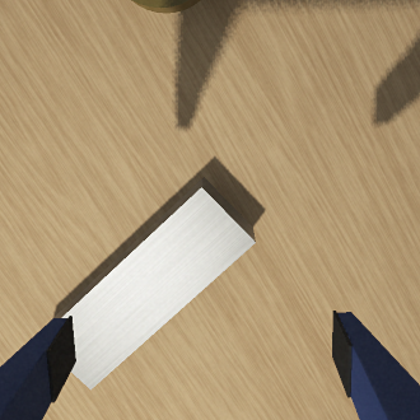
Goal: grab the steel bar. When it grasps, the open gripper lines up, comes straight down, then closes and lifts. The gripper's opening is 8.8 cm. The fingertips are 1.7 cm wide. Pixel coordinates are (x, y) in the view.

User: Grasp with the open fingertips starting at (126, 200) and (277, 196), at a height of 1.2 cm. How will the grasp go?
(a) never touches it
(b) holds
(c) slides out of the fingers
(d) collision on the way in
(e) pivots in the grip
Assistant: c
